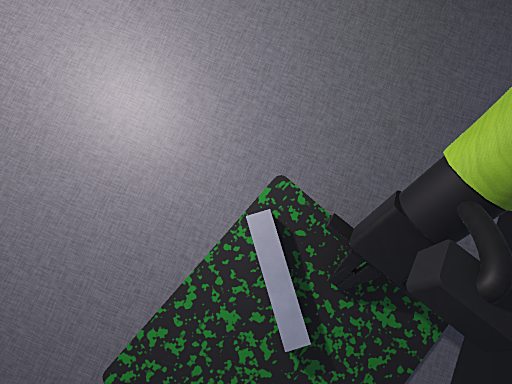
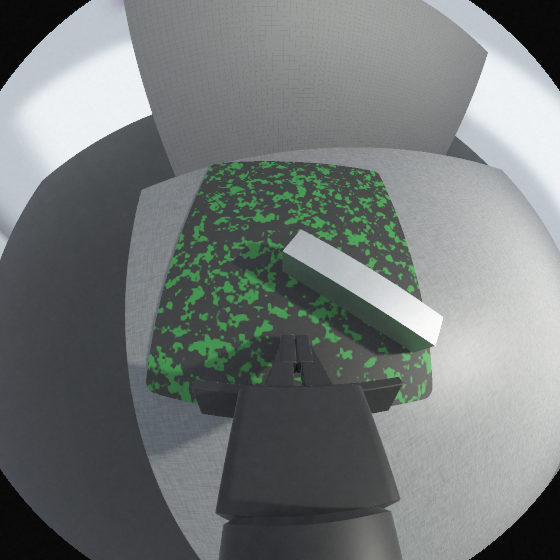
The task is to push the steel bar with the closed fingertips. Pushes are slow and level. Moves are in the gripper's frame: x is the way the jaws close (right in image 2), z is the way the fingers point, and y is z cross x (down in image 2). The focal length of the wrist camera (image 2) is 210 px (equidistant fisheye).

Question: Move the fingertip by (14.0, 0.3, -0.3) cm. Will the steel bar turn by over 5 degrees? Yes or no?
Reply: Yes

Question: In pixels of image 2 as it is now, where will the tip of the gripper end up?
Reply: (449, 334)

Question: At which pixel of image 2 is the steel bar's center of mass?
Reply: (363, 293)

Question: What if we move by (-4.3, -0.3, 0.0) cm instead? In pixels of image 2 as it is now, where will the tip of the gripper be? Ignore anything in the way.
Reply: (233, 335)
